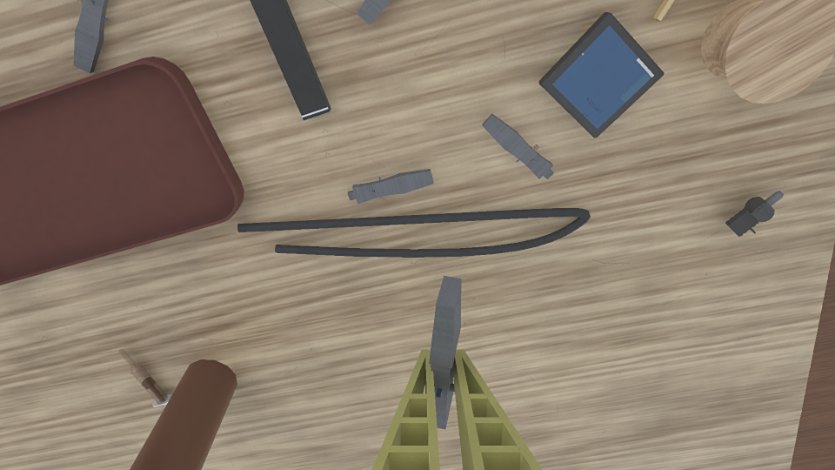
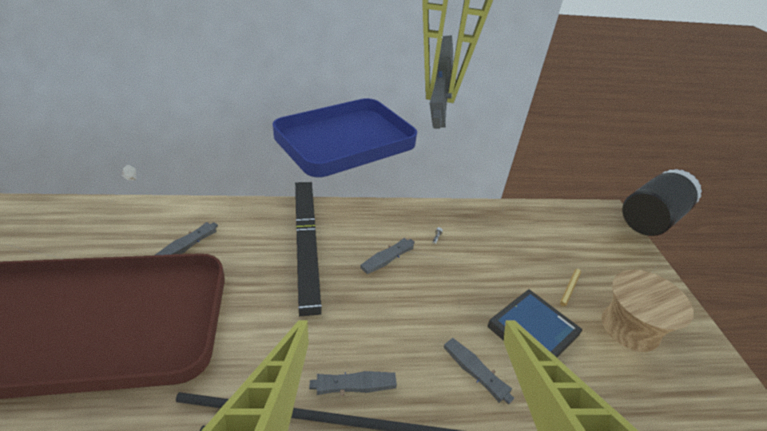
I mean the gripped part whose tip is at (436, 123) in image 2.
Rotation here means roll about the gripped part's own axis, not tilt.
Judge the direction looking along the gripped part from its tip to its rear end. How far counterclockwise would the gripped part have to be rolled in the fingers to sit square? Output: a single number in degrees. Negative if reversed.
-14
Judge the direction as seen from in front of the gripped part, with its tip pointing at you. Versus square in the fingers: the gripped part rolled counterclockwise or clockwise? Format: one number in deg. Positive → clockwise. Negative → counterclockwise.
-14
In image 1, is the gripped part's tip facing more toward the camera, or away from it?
Away
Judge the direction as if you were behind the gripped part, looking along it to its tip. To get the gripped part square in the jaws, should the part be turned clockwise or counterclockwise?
Counterclockwise
